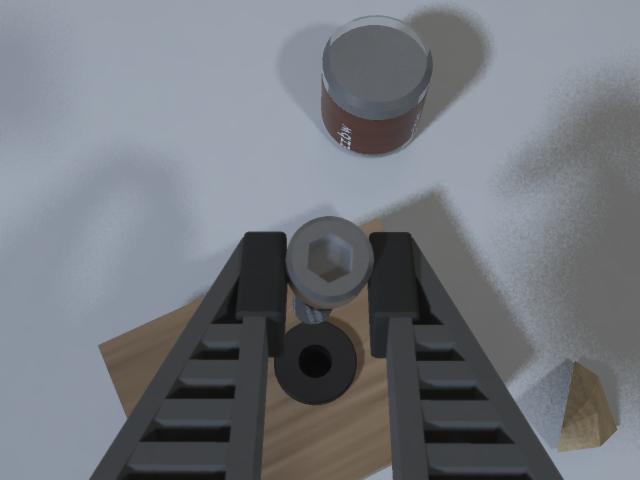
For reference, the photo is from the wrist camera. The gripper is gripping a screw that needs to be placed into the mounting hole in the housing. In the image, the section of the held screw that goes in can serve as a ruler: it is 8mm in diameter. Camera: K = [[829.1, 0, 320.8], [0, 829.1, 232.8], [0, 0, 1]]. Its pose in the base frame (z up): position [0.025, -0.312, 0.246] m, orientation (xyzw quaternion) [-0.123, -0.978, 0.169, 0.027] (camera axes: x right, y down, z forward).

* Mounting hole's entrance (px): (315, 361)
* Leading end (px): (311, 305)
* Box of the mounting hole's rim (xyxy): [298, 344, 332, 377]
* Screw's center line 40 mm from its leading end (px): (326, 268)
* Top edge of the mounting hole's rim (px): (315, 344)
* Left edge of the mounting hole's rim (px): (298, 361)
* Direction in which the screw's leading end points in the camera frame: [-0.07, 0.22, 0.97]
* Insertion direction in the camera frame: [-0.01, 0.34, 0.94]

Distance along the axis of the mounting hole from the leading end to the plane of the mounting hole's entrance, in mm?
Can't tell exactly when looking along the axis: probably 40 to 63 mm. A side view would help.
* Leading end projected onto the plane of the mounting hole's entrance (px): (311, 358)
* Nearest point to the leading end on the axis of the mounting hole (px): (316, 308)

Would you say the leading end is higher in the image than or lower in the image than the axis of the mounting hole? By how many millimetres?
Higher, 0.6 mm

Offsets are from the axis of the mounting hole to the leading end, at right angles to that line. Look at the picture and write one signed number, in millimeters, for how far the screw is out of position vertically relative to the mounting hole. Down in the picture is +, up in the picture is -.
-0.6 mm

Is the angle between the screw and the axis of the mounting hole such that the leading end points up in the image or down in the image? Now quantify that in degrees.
Up, 7°

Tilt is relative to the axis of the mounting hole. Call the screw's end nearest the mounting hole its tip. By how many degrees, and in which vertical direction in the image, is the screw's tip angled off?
7° up

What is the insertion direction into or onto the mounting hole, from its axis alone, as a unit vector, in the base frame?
[0.00, 0.00, -1.00]

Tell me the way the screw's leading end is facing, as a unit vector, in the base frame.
[0.02, -0.13, -0.99]

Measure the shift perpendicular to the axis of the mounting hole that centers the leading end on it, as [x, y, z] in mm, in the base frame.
[-0.7, 0.8, 0.0]

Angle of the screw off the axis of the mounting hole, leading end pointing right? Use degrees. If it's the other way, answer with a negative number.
-3

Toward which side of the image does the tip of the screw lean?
Left
